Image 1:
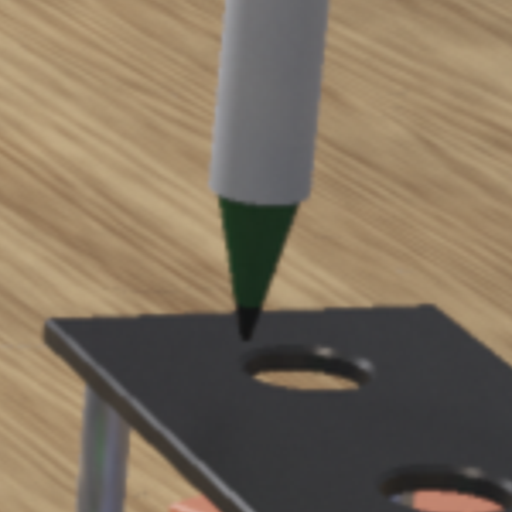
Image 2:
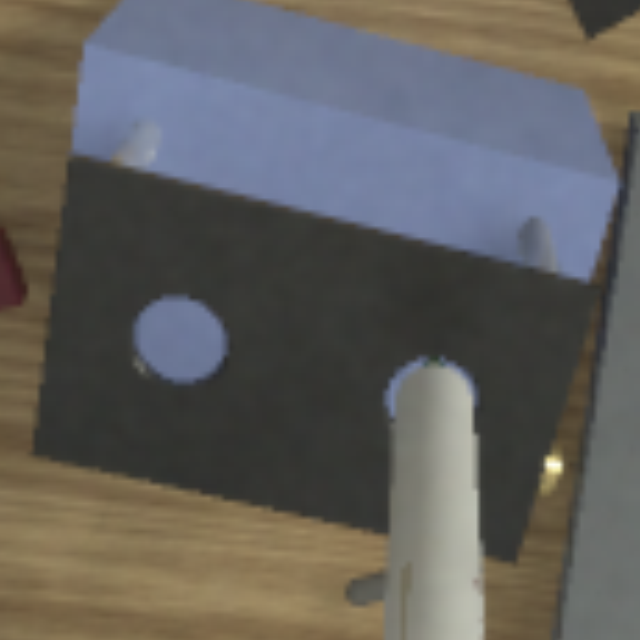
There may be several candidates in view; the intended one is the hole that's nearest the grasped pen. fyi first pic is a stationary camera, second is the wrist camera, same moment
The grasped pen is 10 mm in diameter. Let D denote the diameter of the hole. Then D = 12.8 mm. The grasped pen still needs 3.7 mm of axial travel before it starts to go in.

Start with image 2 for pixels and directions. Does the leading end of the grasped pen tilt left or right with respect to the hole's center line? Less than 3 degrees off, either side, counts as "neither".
neither

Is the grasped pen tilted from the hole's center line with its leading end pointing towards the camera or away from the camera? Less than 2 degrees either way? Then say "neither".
neither
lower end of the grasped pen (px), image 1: [245, 339]
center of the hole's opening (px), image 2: [431, 403]

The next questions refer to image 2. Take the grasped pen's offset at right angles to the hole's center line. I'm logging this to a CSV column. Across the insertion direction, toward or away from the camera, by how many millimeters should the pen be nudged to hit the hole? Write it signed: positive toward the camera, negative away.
-7.7

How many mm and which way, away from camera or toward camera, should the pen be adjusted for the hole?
7.7 mm away from the camera.
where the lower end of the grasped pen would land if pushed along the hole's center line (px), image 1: [242, 375]
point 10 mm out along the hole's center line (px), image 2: [432, 430]

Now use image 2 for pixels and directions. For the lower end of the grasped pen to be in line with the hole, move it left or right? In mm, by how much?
left, 0.5 mm
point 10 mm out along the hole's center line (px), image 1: [315, 271]
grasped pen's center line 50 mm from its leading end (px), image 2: [434, 518]
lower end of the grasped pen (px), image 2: [434, 360]
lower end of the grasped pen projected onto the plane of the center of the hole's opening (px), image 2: [433, 350]
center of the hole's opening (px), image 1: [307, 367]
